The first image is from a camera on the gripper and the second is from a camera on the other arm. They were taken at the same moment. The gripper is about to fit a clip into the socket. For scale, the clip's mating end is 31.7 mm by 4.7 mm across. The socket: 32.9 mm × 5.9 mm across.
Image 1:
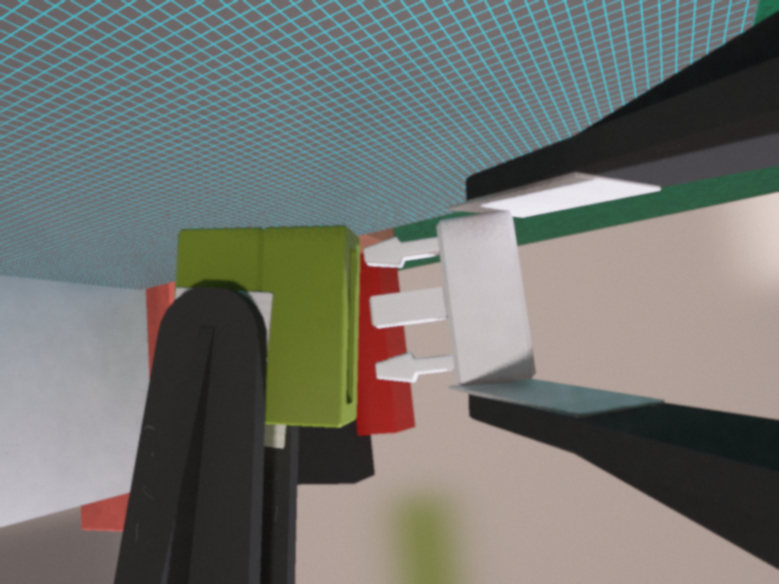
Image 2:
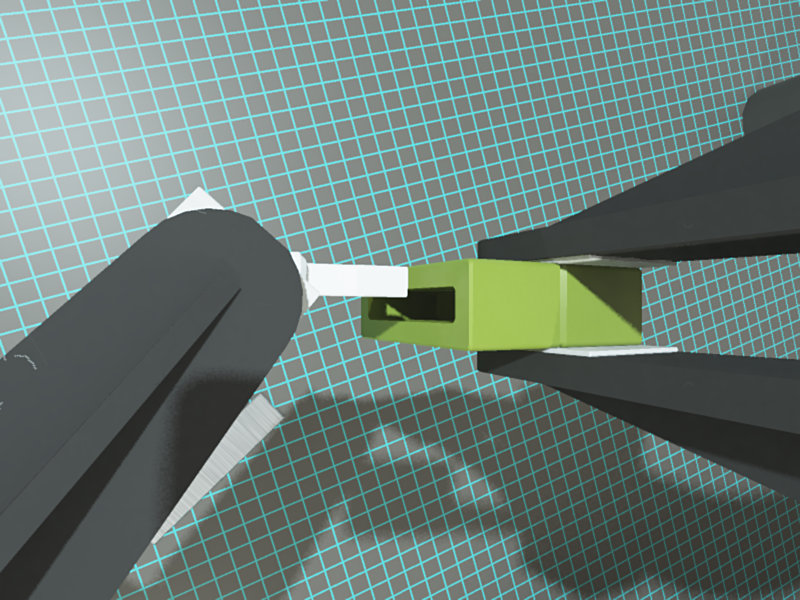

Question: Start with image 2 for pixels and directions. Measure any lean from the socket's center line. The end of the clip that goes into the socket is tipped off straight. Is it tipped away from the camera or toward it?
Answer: toward
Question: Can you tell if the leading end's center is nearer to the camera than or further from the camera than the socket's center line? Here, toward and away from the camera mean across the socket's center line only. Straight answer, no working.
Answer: further
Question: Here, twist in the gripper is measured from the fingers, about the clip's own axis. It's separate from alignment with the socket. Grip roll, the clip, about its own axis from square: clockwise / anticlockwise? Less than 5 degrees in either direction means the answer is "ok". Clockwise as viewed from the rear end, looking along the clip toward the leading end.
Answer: clockwise
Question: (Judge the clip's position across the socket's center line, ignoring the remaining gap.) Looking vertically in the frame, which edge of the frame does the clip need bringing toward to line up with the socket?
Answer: The bottom edge
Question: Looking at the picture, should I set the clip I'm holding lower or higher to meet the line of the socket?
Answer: lower
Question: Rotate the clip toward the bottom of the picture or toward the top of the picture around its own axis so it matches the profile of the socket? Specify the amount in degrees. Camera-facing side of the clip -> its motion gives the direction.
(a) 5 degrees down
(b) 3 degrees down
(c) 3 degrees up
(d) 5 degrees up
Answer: c
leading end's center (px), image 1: [372, 312]
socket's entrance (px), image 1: [351, 325]
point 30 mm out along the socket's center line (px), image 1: [495, 326]
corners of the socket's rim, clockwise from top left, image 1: [349, 246], [356, 251], [352, 402], [346, 405]
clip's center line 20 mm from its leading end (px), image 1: [463, 300]
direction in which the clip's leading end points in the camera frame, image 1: [-0.98, 0.13, 0.15]
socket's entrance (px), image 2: [405, 305]
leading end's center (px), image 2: [379, 281]
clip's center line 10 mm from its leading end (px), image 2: [325, 280]
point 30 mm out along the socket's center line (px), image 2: [234, 303]
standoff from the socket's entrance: 0.0037 m
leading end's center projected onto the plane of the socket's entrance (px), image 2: [397, 282]
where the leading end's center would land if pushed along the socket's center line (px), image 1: [356, 312]
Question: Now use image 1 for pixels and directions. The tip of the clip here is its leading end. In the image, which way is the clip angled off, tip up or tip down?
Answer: Tip down
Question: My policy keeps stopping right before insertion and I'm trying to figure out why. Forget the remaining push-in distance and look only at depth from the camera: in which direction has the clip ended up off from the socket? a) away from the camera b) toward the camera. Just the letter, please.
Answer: a
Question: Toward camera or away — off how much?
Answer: 4.3 mm away from the camera.
